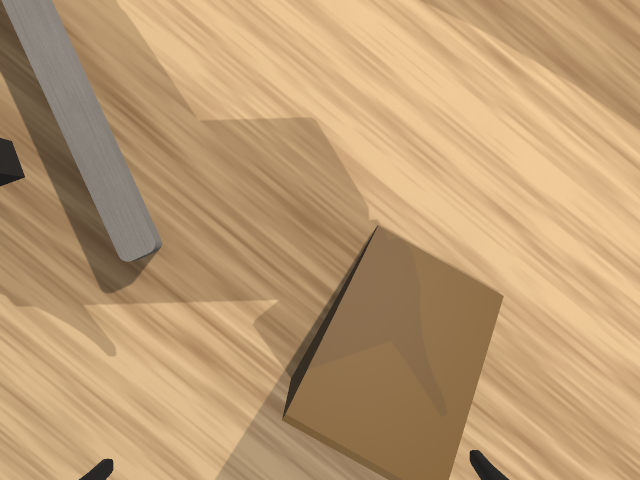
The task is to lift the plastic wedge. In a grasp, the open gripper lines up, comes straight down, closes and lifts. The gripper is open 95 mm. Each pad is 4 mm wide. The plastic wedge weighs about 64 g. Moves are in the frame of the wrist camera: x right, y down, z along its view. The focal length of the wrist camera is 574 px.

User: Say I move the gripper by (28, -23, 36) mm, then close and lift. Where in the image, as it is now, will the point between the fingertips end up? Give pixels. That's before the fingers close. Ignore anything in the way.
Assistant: (380, 349)

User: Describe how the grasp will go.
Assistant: It's held firmly, and lifts cleanly.

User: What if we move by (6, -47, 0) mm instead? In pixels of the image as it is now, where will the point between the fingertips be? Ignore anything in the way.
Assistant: (314, 283)

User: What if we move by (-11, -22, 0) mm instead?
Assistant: (247, 379)
